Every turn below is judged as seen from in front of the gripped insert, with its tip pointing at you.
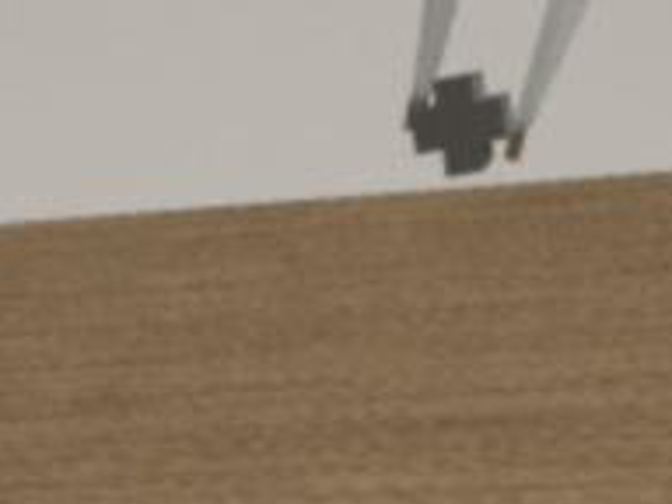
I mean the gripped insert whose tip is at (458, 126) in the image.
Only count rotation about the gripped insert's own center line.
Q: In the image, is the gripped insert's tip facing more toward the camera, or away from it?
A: toward
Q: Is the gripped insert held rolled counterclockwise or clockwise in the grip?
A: counterclockwise
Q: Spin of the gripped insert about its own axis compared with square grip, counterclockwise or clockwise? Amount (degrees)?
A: counterclockwise, 25 deg
